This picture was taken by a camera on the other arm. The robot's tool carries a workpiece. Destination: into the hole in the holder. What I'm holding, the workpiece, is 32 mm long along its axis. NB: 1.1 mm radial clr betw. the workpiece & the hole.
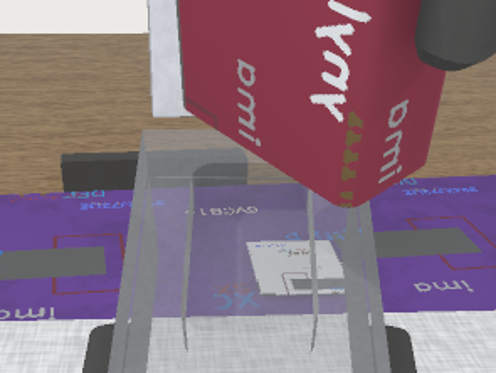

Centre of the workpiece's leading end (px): (299, 132)
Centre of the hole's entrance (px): (250, 239)
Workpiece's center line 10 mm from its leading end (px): (306, 34)
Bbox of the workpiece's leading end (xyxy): [175, 64, 435, 215]
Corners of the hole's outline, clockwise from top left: (192, 162), (310, 163), (320, 331), (178, 330)
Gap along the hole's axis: 12 mm
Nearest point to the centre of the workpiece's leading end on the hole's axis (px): (251, 148)
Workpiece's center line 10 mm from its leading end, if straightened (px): (306, 37)
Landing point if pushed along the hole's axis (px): (293, 223)
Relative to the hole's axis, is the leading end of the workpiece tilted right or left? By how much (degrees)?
Right, 0.2°
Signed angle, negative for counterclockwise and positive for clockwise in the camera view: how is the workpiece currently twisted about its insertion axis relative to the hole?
-42.8°
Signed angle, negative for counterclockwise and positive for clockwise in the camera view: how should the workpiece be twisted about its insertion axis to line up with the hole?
42.8°
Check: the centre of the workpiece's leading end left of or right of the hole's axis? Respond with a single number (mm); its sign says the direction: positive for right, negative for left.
5
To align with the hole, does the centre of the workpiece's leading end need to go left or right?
Left
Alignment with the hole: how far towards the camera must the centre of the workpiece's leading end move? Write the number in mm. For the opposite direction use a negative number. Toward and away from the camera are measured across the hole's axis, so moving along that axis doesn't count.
3
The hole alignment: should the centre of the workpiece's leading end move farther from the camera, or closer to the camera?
Closer
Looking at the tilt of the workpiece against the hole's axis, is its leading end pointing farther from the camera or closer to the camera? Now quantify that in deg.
Closer, 3.3°
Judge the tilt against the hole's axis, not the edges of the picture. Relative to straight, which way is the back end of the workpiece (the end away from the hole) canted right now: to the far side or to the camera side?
Far side
